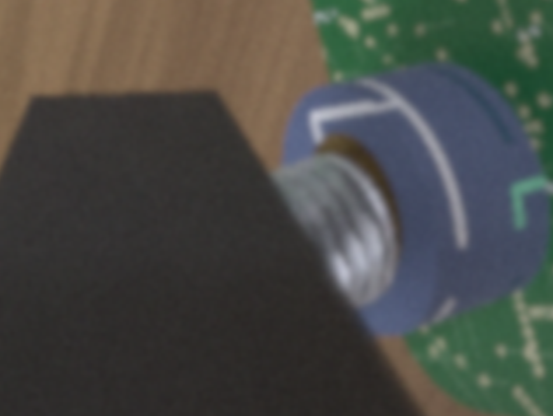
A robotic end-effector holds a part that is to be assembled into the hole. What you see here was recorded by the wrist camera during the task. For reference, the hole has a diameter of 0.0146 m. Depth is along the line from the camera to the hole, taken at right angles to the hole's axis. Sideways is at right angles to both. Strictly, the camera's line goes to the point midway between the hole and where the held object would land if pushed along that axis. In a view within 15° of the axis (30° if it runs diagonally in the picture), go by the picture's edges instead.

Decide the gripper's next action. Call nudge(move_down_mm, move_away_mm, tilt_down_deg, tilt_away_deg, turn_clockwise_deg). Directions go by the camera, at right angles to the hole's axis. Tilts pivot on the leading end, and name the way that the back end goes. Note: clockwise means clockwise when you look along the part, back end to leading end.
nudge(-1.4, 2.3, -5, 2, 0)
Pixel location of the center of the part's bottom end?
(349, 223)
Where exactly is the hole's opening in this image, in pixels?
(353, 206)
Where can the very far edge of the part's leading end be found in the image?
(312, 233)
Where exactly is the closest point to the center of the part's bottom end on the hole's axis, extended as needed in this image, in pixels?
(332, 212)
